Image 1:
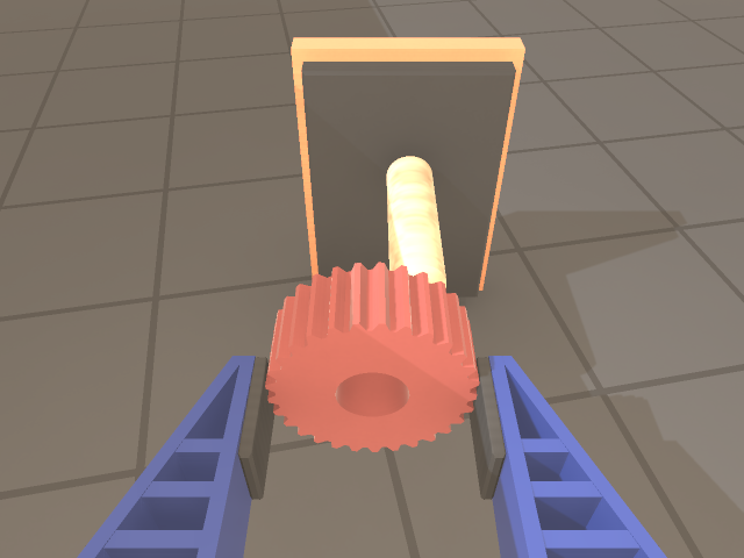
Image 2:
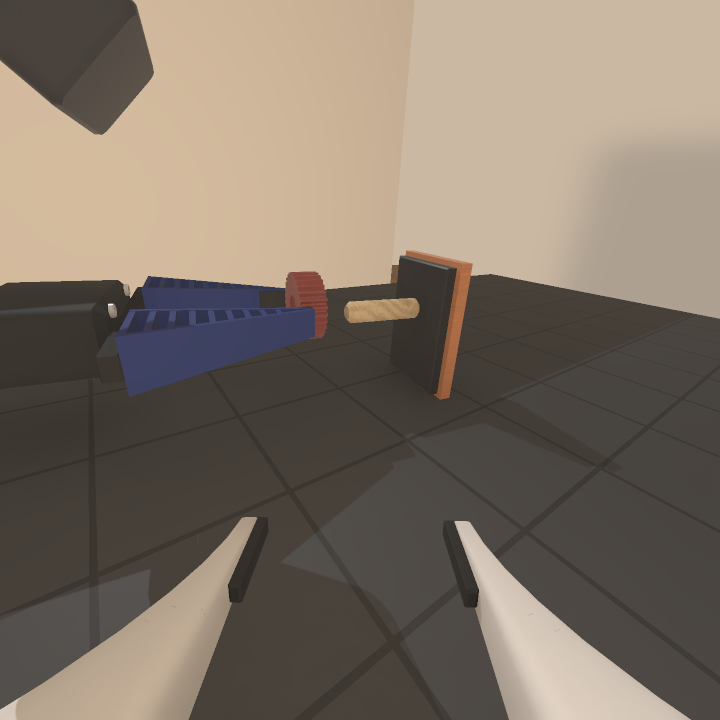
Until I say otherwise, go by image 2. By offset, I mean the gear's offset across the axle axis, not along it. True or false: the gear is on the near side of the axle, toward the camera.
False
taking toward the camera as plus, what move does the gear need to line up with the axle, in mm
+7.6 mm
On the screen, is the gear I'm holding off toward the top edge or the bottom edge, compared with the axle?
top
